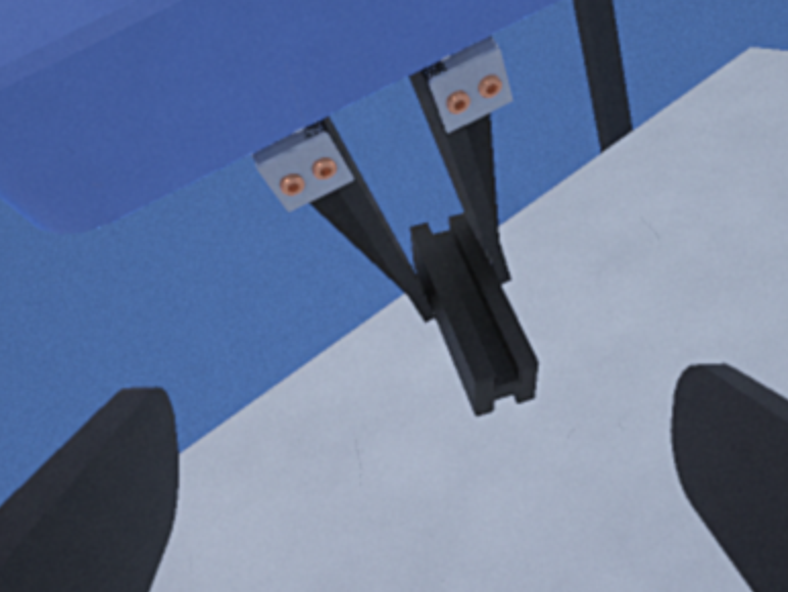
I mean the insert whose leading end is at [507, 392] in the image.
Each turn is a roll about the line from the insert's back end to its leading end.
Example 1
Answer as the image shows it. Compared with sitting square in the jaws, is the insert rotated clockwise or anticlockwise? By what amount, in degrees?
15 deg clockwise
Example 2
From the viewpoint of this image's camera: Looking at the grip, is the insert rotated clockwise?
yes
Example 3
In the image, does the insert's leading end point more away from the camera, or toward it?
toward
